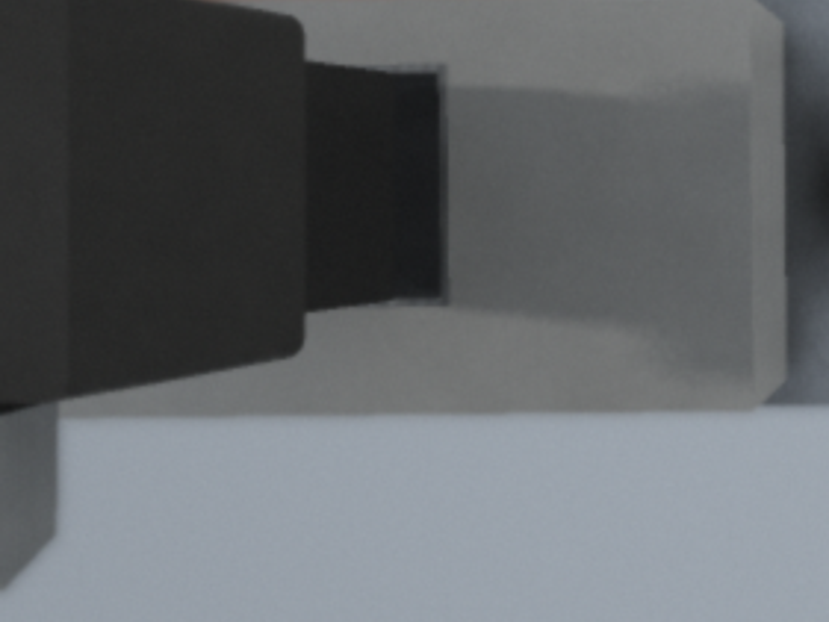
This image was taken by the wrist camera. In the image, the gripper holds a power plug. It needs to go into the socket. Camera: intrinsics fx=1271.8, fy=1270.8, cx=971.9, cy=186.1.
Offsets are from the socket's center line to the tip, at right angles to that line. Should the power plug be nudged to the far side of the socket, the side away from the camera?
No
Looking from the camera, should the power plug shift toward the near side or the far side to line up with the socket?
Near side
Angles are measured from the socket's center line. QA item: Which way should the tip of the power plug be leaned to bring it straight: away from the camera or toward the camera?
The tip should be leaned 9° away from the camera.
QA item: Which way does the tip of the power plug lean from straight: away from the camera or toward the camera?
The tip leans 9° toward the camera.
